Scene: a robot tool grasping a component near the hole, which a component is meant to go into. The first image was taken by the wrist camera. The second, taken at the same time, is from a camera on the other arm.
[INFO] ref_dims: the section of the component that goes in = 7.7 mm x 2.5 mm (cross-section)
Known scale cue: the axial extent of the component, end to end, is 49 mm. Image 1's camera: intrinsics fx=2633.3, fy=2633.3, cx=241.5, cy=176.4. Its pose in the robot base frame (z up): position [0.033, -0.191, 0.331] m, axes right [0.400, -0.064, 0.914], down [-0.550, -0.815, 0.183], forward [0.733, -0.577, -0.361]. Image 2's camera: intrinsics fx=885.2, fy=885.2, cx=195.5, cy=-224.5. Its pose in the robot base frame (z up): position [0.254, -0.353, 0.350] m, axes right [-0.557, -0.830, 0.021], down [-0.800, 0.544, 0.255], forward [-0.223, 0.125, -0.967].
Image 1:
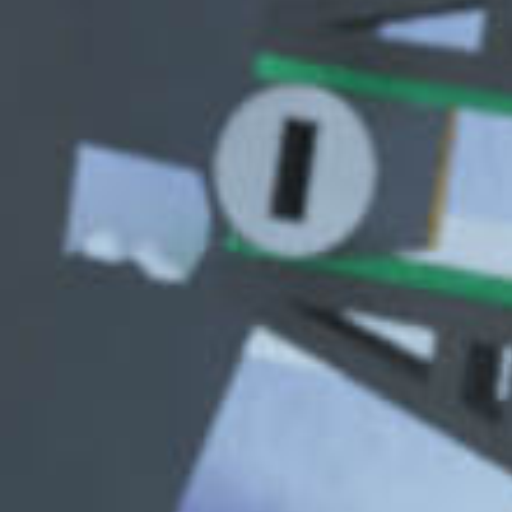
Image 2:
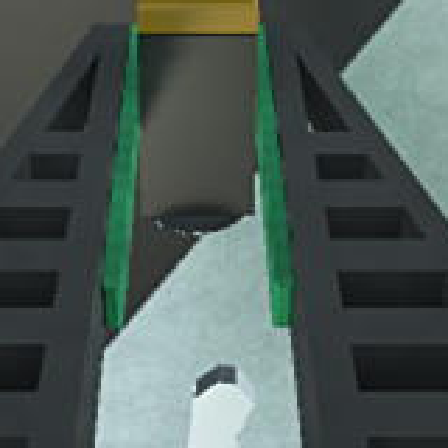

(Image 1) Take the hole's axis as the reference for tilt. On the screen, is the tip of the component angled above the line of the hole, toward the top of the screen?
No
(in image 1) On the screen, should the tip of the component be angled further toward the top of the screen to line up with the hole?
Yes
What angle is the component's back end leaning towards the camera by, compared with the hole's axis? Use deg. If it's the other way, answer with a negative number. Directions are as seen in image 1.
1
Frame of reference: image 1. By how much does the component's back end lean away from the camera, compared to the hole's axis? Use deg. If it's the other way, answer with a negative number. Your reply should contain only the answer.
-1
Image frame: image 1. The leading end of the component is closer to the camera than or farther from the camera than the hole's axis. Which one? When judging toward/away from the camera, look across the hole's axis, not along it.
closer
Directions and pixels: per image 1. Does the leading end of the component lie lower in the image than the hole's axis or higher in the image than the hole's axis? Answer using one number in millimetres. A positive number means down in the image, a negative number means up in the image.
4.3
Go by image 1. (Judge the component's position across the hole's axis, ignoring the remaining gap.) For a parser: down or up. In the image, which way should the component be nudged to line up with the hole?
up
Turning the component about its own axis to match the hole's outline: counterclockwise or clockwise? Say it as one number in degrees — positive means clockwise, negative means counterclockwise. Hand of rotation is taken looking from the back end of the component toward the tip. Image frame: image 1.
3
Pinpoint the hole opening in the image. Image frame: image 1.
(294, 170)
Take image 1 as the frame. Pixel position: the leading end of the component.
(192, 228)
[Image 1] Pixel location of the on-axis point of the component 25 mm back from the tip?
(33, 198)
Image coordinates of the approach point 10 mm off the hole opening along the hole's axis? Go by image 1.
(245, 169)
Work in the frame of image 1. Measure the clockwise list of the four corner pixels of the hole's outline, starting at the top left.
(283, 114), (320, 121), (304, 225), (267, 218)
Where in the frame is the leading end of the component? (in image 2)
(227, 374)
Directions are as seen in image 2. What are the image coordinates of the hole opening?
(197, 191)
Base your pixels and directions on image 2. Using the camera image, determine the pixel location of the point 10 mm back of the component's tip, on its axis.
(219, 433)
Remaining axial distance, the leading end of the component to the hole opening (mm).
25.4 mm
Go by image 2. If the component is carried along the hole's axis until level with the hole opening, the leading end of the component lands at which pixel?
(229, 209)
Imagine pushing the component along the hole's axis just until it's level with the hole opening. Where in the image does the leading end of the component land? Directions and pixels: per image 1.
(321, 222)
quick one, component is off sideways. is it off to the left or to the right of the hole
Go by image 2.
to the right
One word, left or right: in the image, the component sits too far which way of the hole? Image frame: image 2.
right
